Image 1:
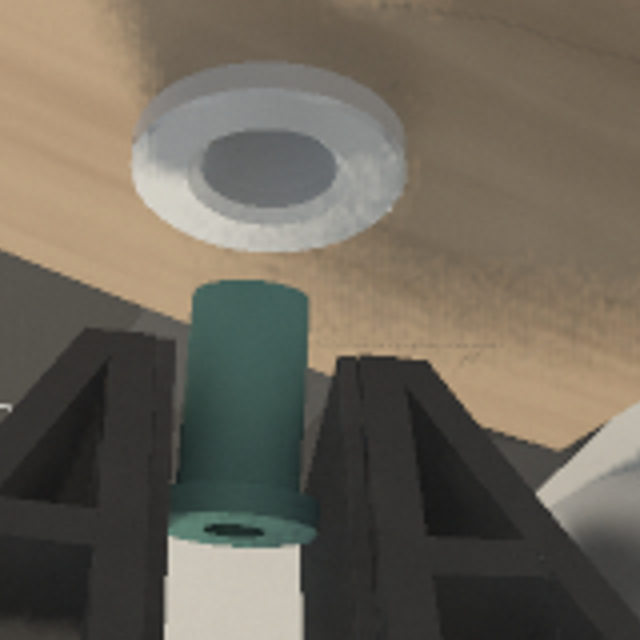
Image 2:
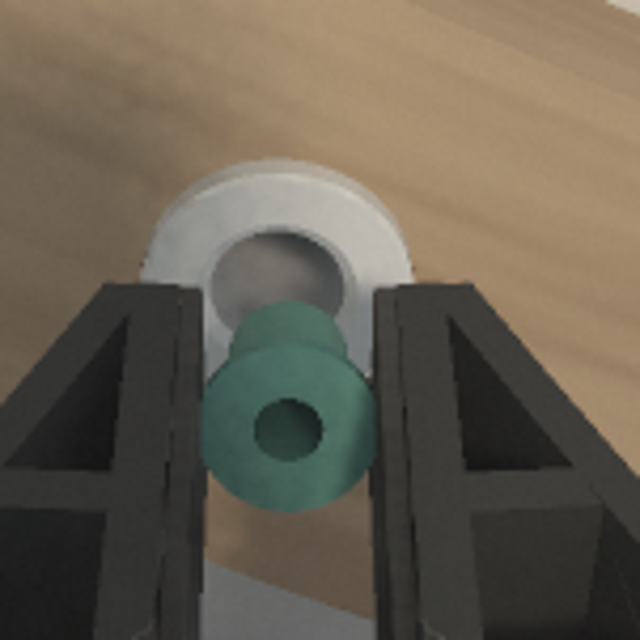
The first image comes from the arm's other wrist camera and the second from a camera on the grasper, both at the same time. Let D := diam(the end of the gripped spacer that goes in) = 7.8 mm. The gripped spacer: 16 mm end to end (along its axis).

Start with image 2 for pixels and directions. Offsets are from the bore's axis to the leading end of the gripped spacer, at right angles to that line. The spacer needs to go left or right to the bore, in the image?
Left
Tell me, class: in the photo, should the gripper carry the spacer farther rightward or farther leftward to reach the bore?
It should carry it farther leftward.
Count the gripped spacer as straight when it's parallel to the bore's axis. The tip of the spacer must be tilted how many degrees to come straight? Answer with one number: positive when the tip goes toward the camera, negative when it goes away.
+13.8°
